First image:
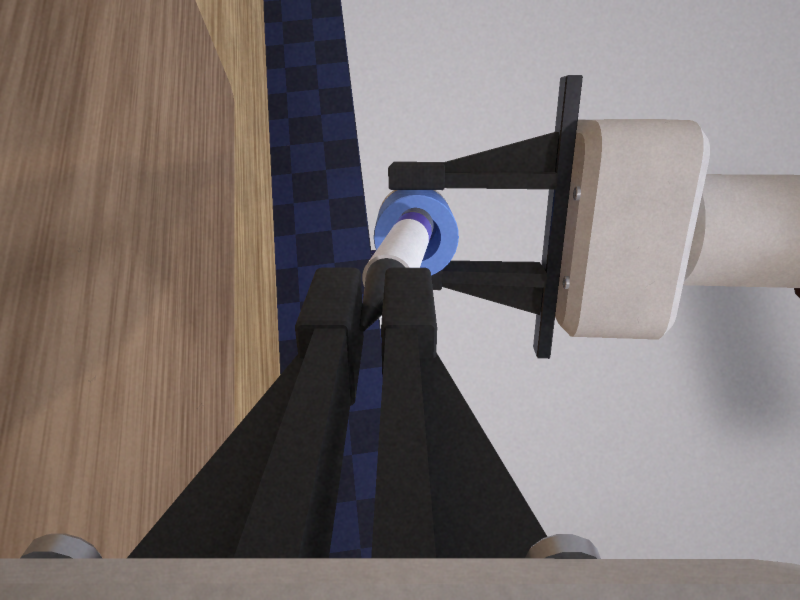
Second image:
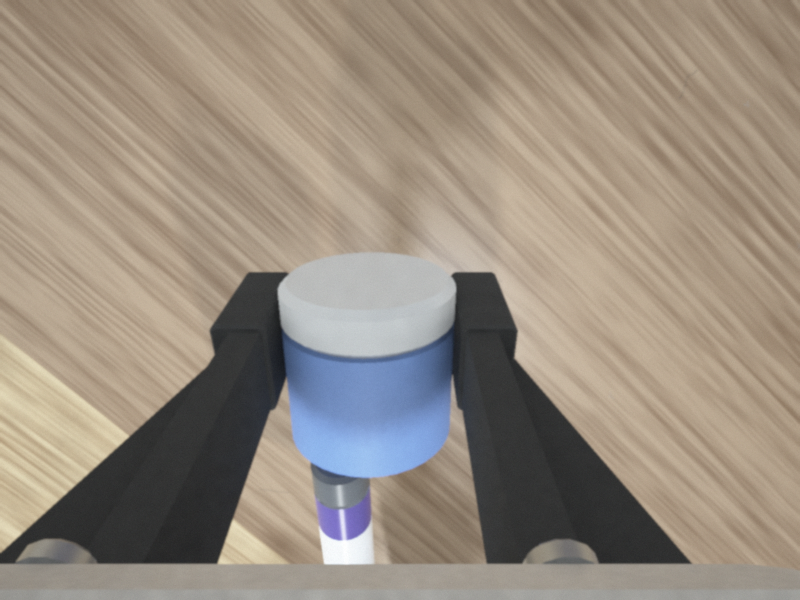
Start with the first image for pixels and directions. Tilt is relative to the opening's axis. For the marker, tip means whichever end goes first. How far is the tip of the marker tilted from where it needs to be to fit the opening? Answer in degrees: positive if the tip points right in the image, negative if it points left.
+8°
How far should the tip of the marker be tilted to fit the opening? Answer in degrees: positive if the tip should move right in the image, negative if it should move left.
-8°
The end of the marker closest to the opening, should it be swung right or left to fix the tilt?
It should be swung left.
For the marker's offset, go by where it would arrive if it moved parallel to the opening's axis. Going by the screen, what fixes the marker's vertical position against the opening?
Bring it lower
